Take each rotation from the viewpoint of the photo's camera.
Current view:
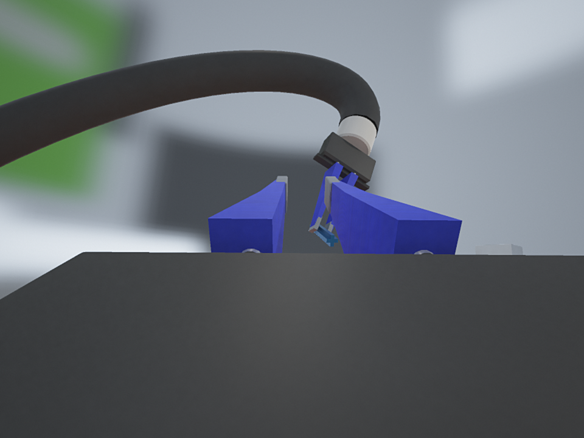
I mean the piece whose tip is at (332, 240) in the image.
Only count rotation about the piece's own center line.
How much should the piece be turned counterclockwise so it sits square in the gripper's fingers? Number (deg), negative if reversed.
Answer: -29
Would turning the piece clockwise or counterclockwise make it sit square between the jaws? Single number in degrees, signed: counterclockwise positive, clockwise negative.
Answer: -29
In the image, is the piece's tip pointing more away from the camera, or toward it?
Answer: Toward
